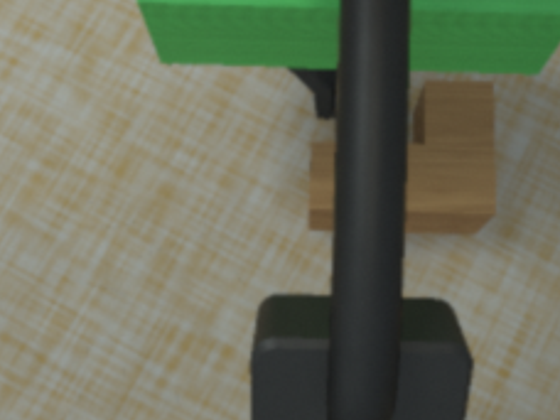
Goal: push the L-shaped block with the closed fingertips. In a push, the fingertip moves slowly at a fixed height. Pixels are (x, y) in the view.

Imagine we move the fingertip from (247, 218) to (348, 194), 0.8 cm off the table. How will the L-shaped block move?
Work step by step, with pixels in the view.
In the view, it goes mostly right.
The center of mass is at (412, 173). Projected to the push's height, it's at (409, 179).
The push's line passes through the center of mass.
Pushing right, through the center of mass, slides it with almost no turn.
Answer: It slides along with almost no turn.
